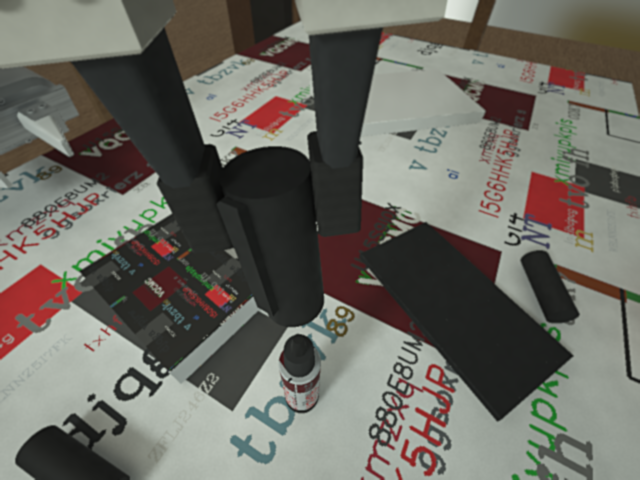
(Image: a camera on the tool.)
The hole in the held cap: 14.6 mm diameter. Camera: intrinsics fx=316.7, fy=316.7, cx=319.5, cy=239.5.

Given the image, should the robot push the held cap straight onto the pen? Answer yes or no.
No. Tilt the held cap's rear end 5° right and 4° to the near side, pivoting on its bottom. Then slide it straight on.
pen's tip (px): (298, 338)
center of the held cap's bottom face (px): (294, 300)
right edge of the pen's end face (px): (303, 338)
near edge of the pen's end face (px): (298, 343)
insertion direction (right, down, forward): [-0.02, 0.64, 0.76]
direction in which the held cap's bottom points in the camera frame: [0.07, 0.69, 0.72]
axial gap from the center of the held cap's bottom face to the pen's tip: 28 mm
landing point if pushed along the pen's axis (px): (297, 338)
